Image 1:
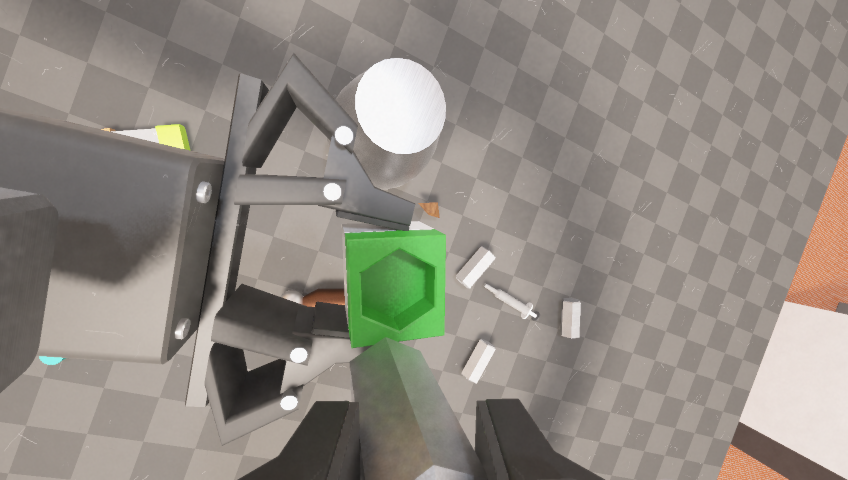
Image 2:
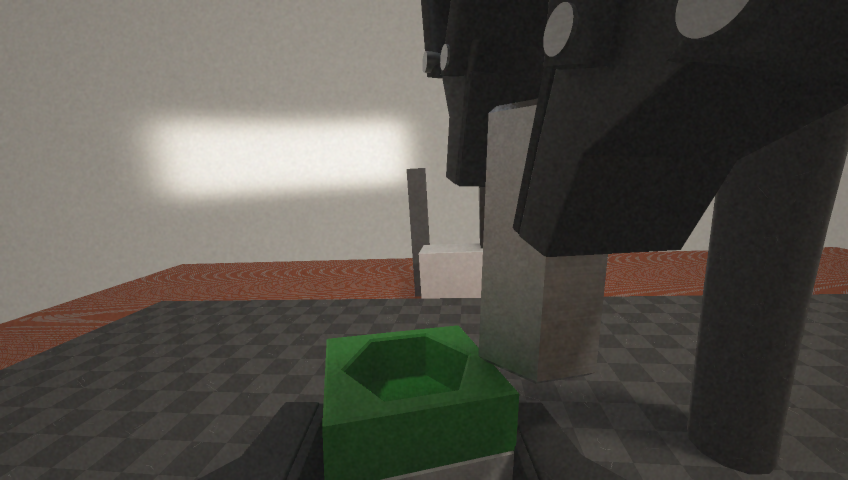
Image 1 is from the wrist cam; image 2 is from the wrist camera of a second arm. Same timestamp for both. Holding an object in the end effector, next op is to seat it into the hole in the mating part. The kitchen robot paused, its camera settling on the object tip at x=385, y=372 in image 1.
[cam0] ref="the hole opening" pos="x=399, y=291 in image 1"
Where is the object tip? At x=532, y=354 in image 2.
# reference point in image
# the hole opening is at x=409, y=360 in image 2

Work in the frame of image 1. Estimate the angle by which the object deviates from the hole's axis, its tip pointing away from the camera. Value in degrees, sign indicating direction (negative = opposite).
0
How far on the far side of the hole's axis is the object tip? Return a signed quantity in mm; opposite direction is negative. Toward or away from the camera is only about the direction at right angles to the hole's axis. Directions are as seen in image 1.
20.7
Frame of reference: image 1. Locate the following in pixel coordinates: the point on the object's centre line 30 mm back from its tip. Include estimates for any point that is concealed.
x=411, y=455
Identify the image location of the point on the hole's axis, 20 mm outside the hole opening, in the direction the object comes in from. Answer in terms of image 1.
x=418, y=321
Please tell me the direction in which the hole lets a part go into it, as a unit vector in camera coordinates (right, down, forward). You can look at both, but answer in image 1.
[-0.29, -0.18, 0.94]
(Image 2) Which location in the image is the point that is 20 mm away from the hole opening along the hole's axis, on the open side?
x=409, y=257
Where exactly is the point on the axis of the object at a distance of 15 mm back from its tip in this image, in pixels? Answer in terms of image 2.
x=537, y=280
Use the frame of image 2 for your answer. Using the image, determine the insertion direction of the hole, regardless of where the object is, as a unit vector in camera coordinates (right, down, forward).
[-0.01, 0.99, 0.16]
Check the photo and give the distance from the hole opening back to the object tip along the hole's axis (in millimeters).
0.5 mm
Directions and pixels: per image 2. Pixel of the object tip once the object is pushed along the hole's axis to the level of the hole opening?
x=532, y=357
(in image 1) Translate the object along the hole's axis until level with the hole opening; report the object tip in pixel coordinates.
x=385, y=371
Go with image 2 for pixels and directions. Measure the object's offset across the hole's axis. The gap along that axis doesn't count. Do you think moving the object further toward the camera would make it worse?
No
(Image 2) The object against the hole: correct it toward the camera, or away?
toward the camera
